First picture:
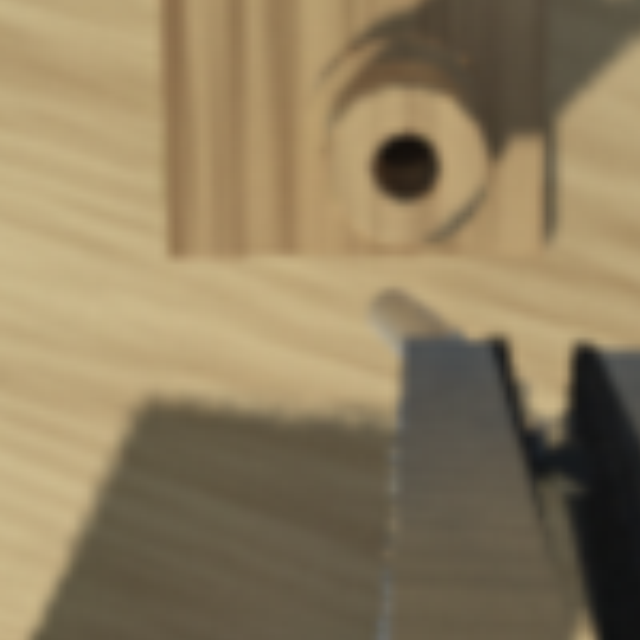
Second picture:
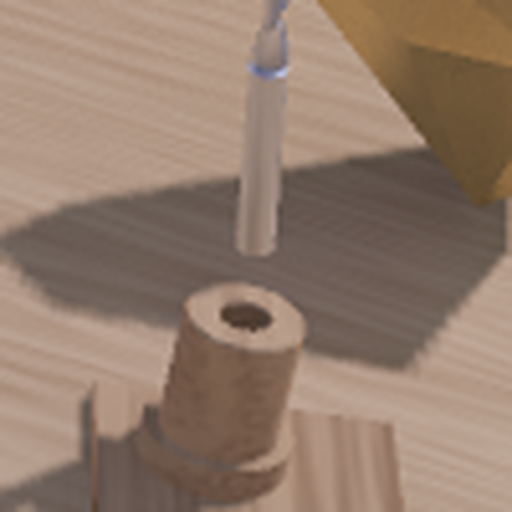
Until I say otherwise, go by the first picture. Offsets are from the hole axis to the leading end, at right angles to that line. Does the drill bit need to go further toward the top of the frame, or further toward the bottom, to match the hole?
Further toward the top

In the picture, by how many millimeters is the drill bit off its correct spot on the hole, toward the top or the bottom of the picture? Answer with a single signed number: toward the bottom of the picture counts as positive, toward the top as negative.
+13.3 mm

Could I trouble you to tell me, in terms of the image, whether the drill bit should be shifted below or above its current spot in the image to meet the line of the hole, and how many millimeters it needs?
Above, 13.3 mm

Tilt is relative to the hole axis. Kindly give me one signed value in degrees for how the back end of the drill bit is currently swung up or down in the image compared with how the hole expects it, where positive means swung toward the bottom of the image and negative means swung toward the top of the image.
-7°

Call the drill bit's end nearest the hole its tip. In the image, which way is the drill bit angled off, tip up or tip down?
Tip down

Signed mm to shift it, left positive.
-1.2 mm

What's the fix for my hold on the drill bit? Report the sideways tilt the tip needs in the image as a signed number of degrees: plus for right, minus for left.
8°

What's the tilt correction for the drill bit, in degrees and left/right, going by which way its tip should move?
8° right

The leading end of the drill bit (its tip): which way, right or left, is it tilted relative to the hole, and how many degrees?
Left, 8°
